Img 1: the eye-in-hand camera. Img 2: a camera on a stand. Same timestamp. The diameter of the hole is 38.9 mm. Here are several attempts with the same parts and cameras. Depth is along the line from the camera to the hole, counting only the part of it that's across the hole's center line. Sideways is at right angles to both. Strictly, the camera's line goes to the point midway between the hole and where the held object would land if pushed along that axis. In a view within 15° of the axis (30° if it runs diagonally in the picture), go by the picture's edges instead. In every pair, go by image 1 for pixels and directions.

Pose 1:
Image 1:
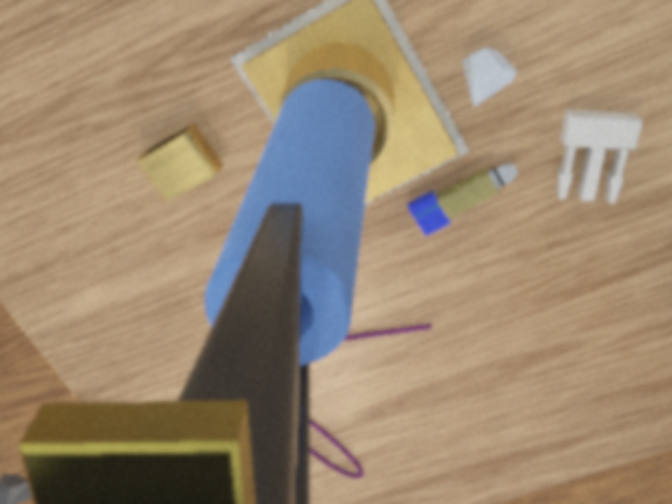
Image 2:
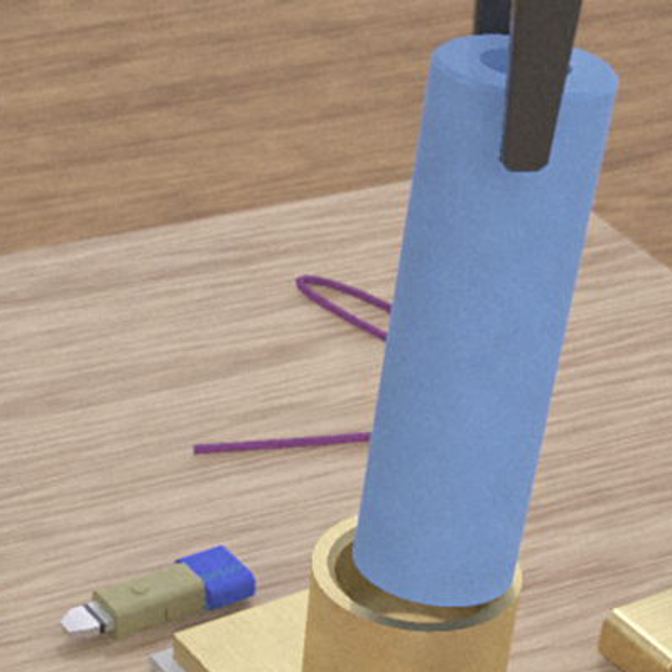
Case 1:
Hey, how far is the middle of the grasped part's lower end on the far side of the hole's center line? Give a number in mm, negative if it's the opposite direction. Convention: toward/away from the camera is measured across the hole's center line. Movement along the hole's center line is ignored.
-2.3

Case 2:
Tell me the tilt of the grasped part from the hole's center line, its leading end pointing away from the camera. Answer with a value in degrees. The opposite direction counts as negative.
-4

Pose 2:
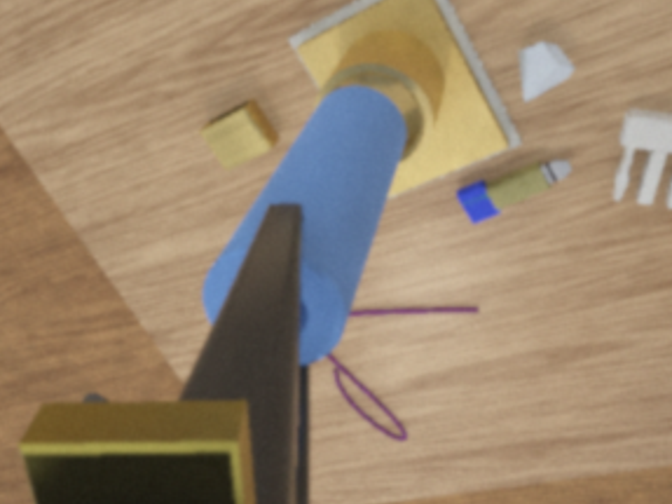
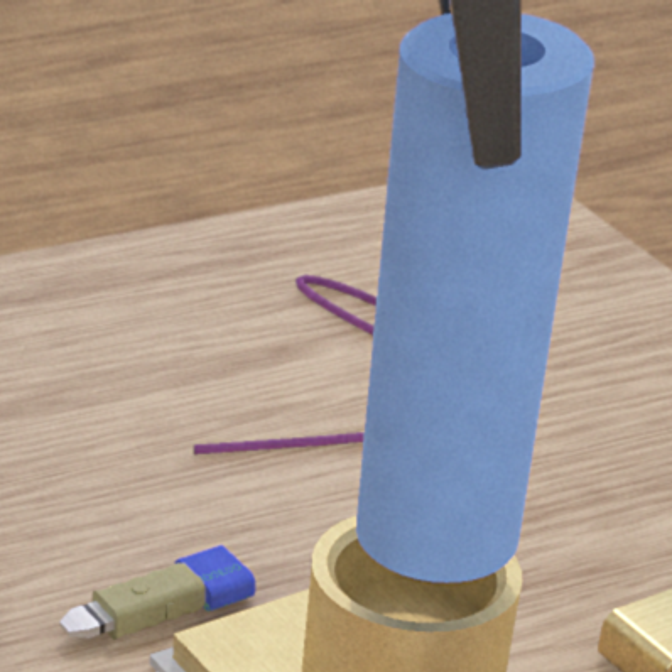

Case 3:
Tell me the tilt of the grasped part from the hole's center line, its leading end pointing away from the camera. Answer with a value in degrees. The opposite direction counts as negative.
3

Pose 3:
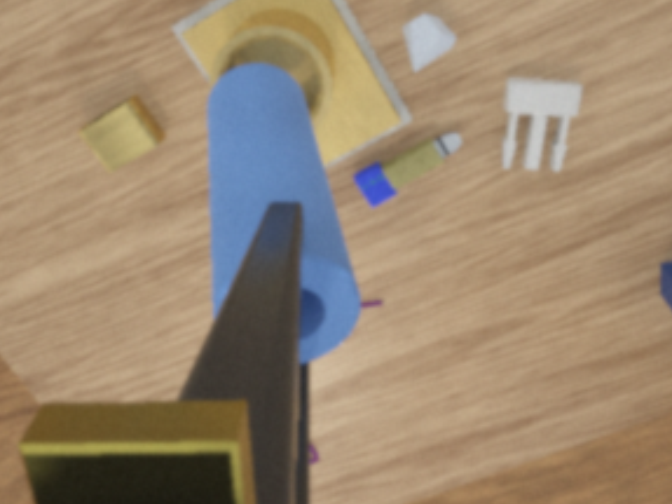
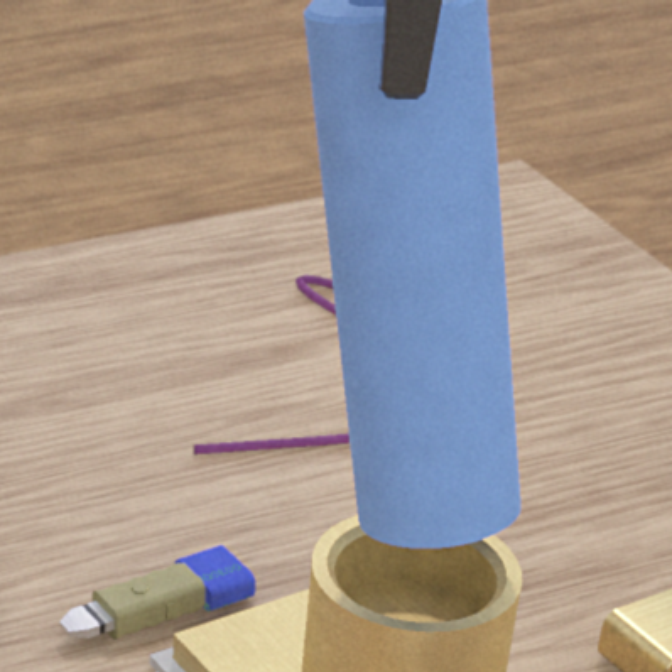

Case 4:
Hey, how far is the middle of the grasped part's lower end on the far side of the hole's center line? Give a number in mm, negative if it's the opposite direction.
6.3

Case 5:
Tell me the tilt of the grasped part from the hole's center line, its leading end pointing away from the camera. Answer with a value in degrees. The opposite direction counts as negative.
-5

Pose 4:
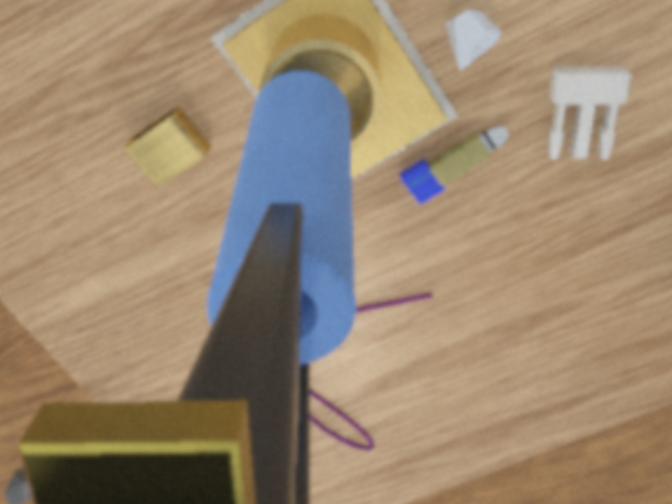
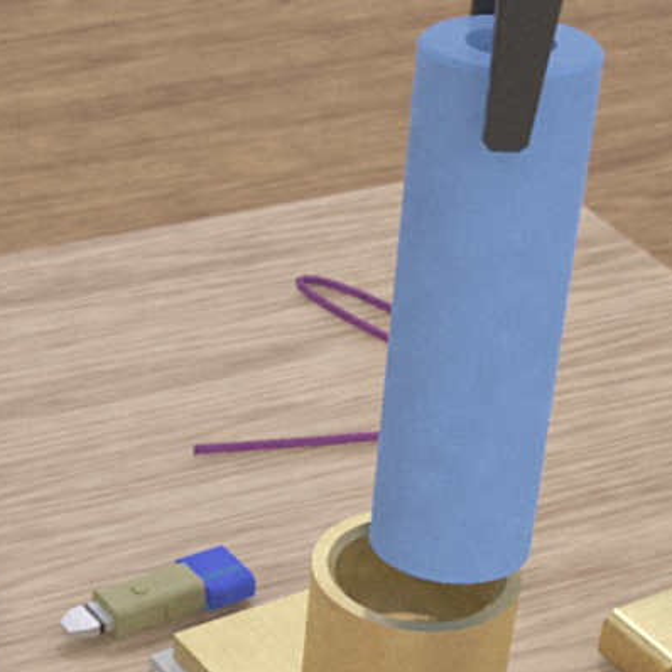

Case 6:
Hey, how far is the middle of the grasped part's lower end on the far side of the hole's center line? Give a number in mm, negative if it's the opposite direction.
5.4

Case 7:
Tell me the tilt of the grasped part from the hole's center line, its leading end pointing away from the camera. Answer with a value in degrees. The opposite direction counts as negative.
-4
